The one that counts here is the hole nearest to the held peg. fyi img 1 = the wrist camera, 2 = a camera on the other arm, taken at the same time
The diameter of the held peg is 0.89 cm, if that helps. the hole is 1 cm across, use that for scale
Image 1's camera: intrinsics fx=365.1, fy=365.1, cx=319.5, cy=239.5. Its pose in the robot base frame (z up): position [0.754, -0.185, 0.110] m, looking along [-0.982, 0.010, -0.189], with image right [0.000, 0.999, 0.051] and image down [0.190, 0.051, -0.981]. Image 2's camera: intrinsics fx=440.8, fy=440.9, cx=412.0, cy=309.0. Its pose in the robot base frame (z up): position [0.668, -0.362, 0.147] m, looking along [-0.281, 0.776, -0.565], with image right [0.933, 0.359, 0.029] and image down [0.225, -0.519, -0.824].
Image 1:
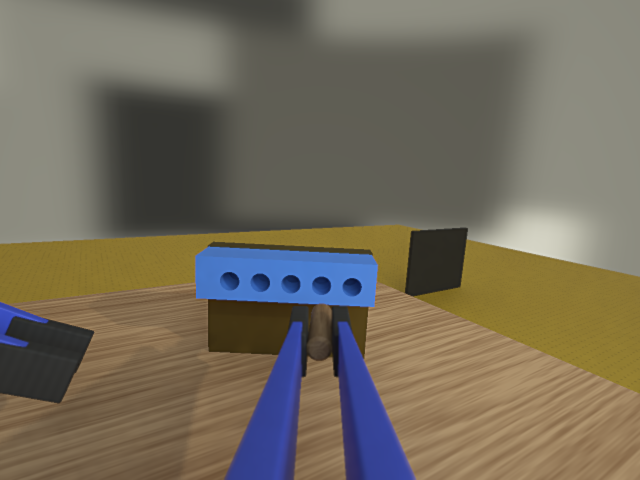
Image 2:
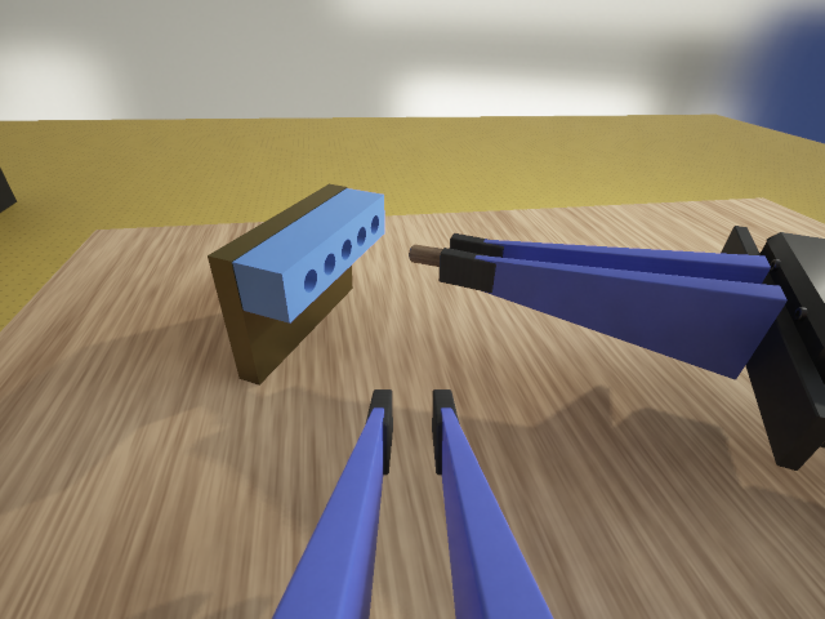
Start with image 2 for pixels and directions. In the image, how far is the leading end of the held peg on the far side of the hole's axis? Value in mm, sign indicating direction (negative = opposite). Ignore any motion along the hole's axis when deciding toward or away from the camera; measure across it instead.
1.9

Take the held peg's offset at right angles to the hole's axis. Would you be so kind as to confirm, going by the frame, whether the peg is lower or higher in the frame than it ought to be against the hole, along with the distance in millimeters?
Lower, 3.0 mm

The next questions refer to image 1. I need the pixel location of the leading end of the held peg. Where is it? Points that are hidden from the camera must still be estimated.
(321, 312)

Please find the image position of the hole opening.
(321, 285)

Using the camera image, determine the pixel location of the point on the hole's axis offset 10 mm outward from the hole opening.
(321, 292)

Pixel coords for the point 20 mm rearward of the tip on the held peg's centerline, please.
(320, 329)

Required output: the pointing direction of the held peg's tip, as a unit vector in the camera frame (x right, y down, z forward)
[0.03, -0.13, 0.99]

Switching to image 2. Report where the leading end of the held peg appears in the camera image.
(411, 253)

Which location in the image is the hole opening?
(361, 236)

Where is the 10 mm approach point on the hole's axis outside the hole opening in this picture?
(379, 240)

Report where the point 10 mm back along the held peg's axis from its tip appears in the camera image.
(430, 256)

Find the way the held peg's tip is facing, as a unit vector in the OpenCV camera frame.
[-0.92, -0.20, 0.34]

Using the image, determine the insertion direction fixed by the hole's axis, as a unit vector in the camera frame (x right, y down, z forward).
[-0.93, -0.23, 0.28]

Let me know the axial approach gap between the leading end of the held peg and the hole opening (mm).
26.7

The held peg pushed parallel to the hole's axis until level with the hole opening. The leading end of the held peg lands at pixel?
(362, 242)

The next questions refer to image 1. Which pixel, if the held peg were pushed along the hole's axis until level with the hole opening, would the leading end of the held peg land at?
(321, 292)
